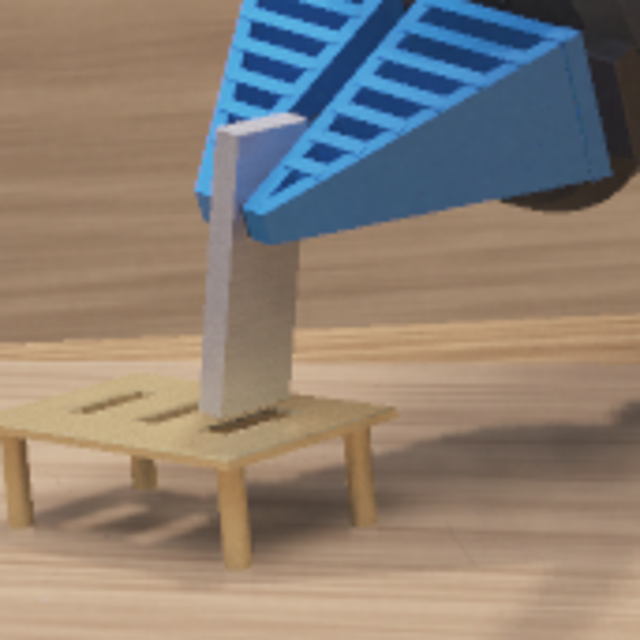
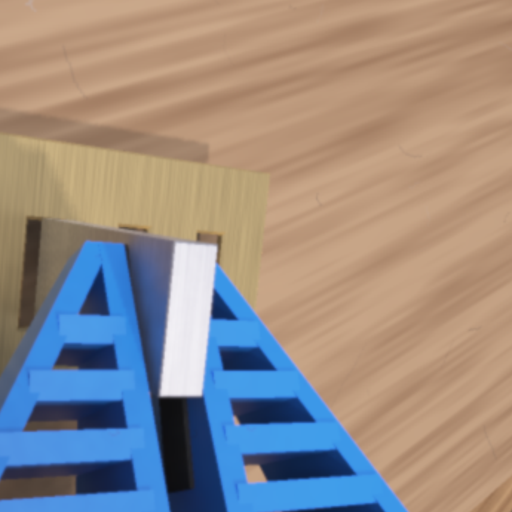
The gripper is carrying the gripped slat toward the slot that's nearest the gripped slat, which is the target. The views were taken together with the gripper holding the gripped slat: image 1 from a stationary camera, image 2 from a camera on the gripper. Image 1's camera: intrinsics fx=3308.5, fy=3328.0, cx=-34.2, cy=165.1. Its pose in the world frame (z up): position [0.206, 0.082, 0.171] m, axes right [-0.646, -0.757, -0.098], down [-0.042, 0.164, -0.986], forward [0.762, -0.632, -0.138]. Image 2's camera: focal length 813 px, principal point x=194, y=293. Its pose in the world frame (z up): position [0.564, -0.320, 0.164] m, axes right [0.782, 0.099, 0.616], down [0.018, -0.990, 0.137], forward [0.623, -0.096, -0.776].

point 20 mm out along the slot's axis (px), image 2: x=102, y=289
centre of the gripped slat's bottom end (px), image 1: x=244, y=404
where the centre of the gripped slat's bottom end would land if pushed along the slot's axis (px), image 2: x=45, y=268
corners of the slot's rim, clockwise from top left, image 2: x=29, y=219, x=63, y=222, x=54, y=327, x=20, y=328
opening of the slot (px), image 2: x=42, y=274
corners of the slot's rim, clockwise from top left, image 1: x=202, y=429, x=274, y=407, x=300, y=411, x=228, y=433
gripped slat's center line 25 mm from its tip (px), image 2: x=103, y=289
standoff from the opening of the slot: 3.1 mm
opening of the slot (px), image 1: x=251, y=420
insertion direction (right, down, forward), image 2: [-0.62, -0.14, 0.78]
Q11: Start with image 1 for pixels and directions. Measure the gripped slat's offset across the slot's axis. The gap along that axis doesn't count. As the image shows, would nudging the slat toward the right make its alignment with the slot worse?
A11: No
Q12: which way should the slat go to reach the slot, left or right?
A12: right
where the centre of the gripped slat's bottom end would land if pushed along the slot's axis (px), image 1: x=245, y=421
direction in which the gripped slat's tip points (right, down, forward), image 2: [-0.44, -0.13, 0.89]
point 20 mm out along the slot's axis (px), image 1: x=242, y=312
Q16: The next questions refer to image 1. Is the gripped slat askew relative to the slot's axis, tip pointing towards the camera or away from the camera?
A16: away
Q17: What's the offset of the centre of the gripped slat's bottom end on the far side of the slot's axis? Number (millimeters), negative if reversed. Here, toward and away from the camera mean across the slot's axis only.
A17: -0.4
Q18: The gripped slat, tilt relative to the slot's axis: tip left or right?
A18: left
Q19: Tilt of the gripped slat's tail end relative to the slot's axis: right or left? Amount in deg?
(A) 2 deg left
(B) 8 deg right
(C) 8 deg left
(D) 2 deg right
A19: B
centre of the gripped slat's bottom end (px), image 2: x=53, y=270
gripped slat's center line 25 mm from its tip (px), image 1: x=252, y=274
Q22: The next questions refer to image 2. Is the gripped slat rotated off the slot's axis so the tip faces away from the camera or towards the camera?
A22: away
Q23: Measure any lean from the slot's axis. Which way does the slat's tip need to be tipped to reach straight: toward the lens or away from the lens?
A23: Toward the lens, by 11°.
